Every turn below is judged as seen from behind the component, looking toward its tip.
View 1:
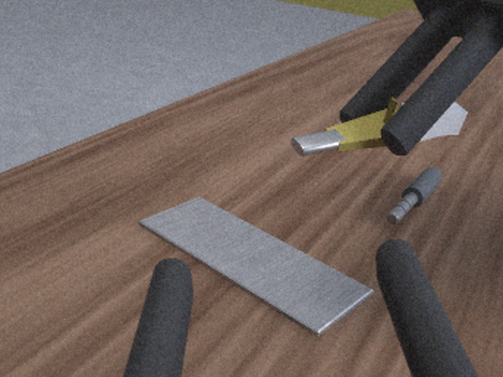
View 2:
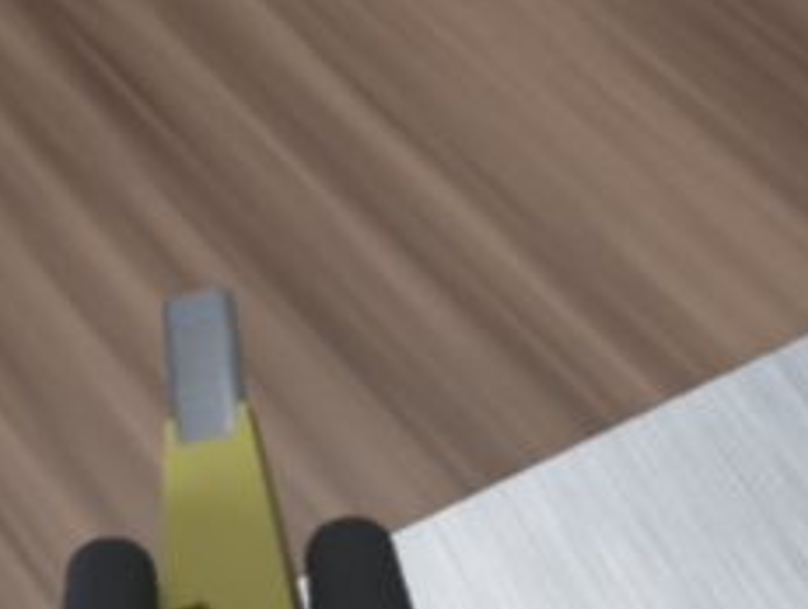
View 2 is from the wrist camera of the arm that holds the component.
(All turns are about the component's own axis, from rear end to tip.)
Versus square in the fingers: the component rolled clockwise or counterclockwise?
counterclockwise

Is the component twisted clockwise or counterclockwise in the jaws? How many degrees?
counterclockwise, 19.1 degrees
